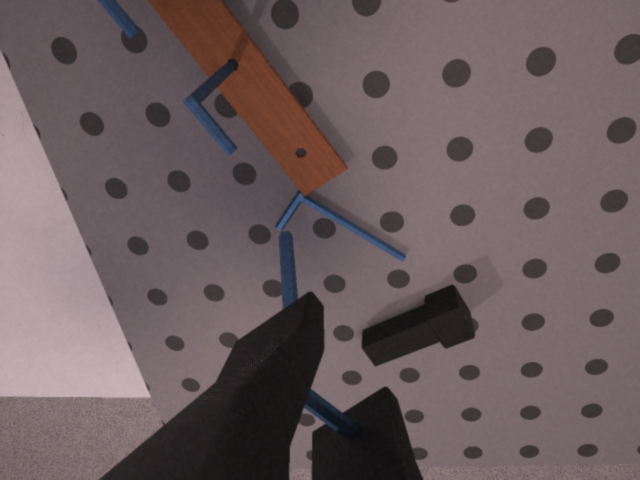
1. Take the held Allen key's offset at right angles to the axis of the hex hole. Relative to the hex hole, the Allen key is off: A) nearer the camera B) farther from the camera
A
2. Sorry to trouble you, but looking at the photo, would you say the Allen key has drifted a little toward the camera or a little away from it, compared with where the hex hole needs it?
toward
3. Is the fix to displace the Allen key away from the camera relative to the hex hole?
Yes
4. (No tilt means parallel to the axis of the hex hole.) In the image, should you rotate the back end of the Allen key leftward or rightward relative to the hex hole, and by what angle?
Leftward, 13°
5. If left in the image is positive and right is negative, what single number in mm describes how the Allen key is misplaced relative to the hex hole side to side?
-5 mm
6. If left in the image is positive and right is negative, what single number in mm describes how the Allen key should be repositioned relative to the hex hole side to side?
+5 mm
